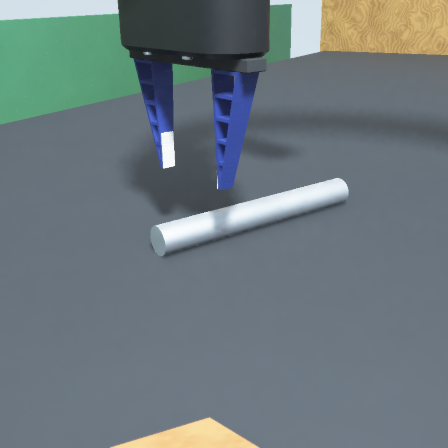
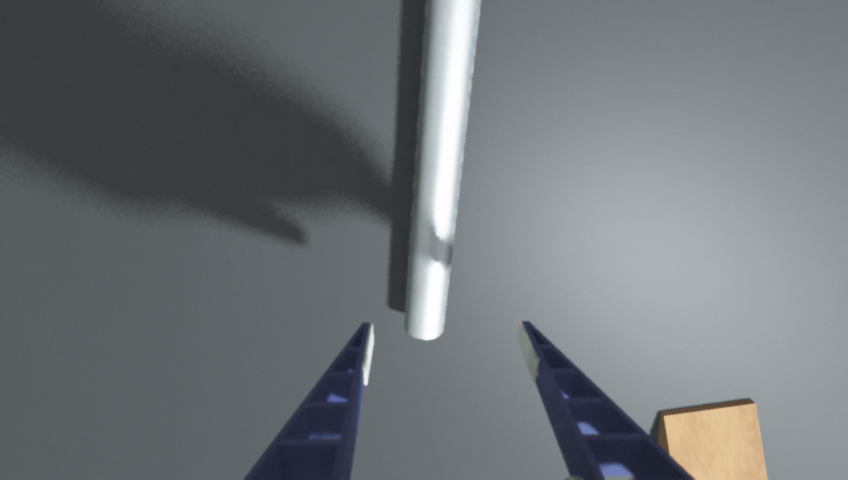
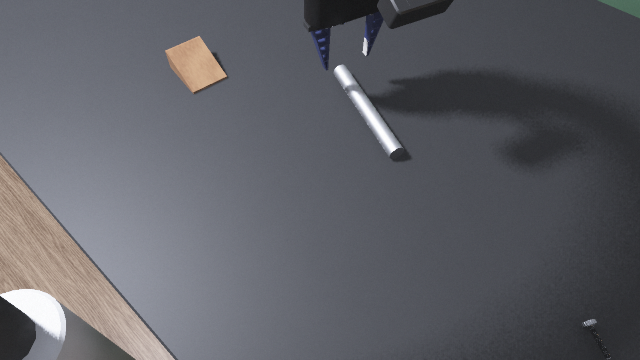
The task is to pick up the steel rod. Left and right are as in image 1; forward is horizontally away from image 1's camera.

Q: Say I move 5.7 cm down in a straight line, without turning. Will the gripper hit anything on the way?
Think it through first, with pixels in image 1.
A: Path of the gripper's tip: (194, 176) to (198, 269)
Height above the table: 4.3 cm to -1.4 cm
After 4.3 cm, a finger hits the table at (178, 234).
Answer: Yes
